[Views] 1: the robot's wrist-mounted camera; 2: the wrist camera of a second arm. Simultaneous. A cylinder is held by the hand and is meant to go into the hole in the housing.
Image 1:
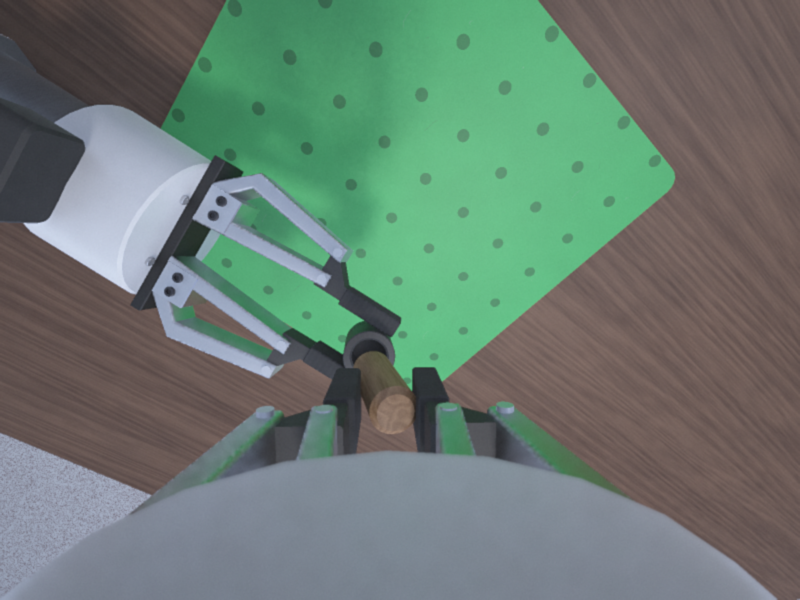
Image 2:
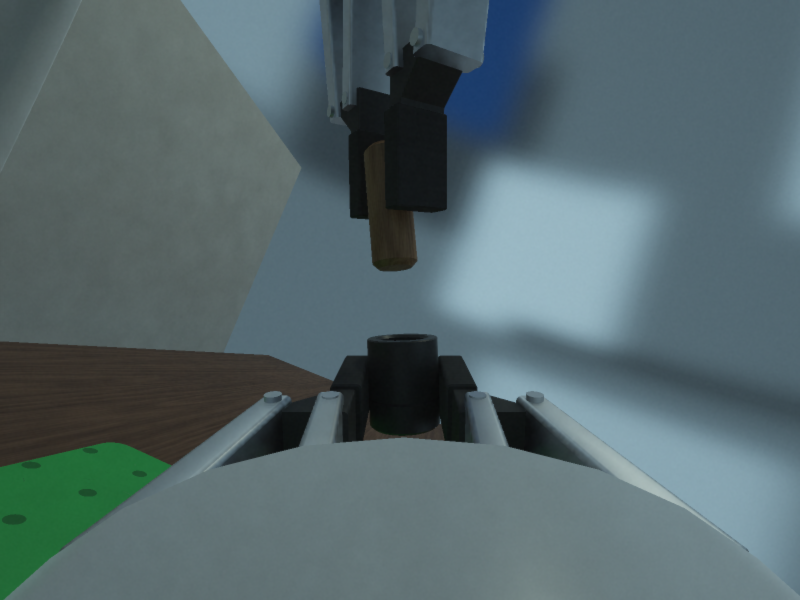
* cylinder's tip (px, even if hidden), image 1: (371, 368)
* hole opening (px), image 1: (369, 357)
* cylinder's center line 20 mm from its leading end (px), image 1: (380, 385)
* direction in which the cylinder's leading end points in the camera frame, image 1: [-0.25, -0.15, 0.96]
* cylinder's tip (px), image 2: (395, 268)
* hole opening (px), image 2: (402, 337)
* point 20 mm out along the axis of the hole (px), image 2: (400, 281)
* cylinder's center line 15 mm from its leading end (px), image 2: (392, 227)
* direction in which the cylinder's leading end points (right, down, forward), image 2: [0.09, 0.99, -0.11]
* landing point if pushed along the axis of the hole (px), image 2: (397, 337)
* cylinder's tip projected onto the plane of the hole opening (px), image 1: (370, 353)
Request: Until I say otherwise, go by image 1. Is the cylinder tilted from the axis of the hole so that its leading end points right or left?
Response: left
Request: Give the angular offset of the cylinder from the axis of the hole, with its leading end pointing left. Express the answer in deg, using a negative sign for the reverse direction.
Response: 8
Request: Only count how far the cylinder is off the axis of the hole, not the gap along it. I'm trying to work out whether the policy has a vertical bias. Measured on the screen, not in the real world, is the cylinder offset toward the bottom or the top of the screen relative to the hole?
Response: Top
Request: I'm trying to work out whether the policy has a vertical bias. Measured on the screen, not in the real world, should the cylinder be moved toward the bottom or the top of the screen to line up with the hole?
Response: Bottom
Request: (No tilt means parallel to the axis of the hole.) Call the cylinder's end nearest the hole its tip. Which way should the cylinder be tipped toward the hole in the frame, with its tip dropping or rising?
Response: dropping
